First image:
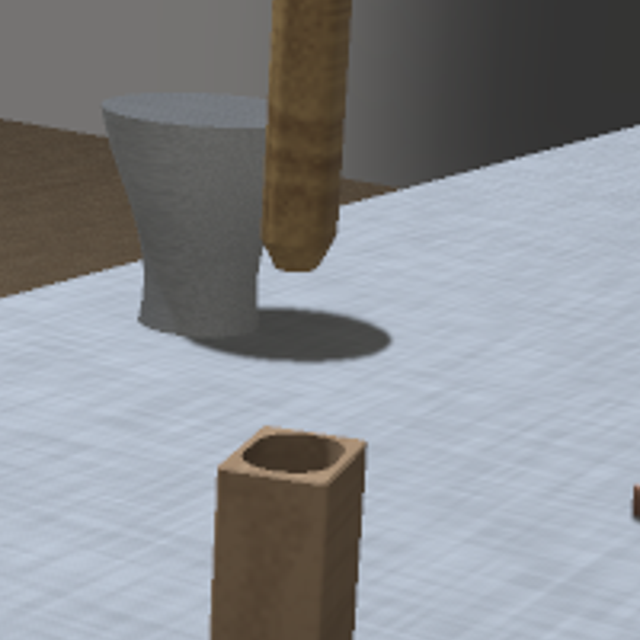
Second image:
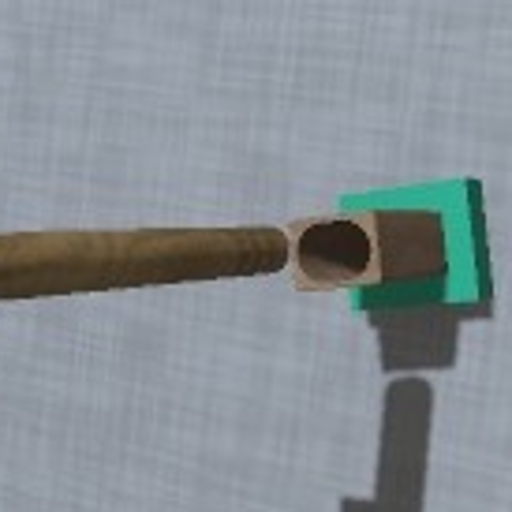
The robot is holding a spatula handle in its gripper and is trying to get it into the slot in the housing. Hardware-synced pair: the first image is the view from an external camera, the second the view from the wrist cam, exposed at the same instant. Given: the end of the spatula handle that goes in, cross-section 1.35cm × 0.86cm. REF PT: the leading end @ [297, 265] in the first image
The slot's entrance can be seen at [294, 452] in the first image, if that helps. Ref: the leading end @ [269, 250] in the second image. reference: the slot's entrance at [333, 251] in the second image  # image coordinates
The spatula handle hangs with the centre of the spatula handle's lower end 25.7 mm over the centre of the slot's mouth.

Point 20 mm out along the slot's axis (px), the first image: [302, 308]
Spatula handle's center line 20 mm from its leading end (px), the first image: [306, 113]
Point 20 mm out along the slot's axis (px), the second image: [285, 255]
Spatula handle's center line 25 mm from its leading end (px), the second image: [190, 255]
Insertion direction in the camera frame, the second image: [0.38, -0.01, 0.93]
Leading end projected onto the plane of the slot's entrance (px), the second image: [332, 246]
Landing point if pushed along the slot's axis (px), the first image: [287, 451]
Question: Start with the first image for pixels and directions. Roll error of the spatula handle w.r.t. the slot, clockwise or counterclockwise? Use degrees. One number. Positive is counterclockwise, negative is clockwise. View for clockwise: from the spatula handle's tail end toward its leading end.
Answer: 0
